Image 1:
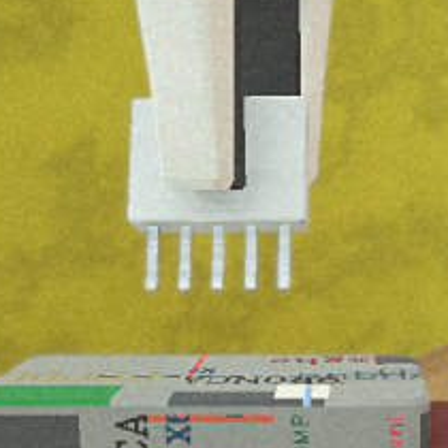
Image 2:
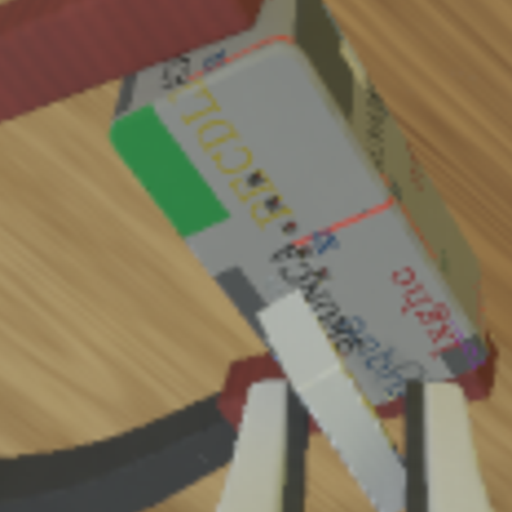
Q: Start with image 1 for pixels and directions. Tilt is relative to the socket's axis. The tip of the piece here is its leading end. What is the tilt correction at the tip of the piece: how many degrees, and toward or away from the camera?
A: 20° away from the camera

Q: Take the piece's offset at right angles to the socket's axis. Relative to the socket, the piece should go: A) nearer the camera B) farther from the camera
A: B

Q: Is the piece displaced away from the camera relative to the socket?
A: No

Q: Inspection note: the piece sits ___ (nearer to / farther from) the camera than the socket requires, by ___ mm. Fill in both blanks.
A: Nearer to, 2.2 mm

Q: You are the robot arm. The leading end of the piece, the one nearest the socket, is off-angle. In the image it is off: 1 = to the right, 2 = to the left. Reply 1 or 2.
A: 2

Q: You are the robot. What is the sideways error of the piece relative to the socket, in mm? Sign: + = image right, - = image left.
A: +5.1 mm
